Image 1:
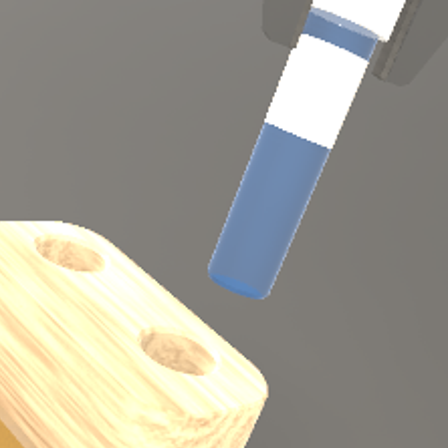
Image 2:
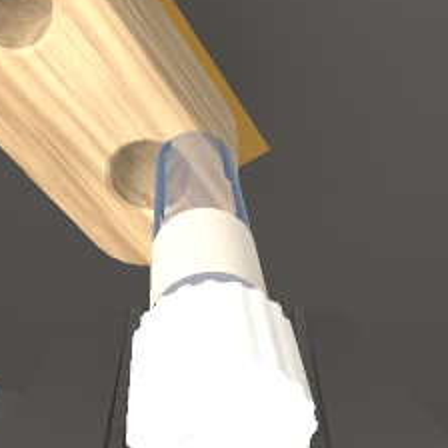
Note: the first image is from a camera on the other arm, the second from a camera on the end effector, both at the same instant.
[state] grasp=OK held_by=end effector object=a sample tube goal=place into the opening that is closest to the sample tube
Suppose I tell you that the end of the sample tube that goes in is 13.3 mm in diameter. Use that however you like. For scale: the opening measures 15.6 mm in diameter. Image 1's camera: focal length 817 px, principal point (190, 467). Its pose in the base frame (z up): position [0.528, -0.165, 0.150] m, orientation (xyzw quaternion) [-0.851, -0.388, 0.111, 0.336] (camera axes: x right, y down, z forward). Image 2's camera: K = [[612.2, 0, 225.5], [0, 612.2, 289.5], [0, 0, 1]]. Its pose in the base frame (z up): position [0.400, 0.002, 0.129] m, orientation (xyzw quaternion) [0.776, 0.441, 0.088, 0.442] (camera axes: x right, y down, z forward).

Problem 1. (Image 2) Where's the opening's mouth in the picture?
(149, 179)

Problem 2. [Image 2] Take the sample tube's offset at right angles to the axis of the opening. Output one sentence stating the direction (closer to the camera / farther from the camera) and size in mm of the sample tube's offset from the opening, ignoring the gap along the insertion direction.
The sample tube is 11.0 mm closer to the camera.

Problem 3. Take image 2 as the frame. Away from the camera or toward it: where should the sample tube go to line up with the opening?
Away from it

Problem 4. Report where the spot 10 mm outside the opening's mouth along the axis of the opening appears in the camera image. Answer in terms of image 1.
(196, 305)

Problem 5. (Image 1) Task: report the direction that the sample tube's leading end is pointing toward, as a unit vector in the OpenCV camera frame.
[-0.35, 0.84, 0.42]

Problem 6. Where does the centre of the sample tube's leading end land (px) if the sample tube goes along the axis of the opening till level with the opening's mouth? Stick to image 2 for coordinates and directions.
(196, 134)

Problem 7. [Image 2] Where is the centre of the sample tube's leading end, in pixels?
(194, 166)

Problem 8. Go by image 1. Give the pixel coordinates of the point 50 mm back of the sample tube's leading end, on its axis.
(344, 21)

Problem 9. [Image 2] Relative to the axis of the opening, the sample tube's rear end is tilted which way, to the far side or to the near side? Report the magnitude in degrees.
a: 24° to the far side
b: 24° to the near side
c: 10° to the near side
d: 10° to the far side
c

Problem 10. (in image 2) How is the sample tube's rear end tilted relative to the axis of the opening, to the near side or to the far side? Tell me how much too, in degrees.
Near side, 10°

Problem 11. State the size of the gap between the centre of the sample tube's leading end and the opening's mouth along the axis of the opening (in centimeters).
1.15 cm

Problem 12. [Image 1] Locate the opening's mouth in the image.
(180, 349)

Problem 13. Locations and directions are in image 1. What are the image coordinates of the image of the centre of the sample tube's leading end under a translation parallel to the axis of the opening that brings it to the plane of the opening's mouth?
(217, 335)

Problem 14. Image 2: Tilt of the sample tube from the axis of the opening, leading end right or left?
Left

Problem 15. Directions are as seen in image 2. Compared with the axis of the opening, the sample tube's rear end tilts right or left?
Right

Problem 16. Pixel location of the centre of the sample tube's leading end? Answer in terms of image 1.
(236, 286)

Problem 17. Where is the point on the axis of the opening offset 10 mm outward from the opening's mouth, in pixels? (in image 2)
(144, 208)

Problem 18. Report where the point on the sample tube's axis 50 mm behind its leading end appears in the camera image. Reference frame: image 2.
(213, 349)

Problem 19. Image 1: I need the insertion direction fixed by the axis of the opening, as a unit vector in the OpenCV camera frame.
[-0.31, 0.76, 0.57]

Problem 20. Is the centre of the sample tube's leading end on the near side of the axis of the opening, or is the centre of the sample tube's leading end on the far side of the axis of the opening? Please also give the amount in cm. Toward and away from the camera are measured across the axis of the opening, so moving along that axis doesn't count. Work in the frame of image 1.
Far side, 1.21 cm
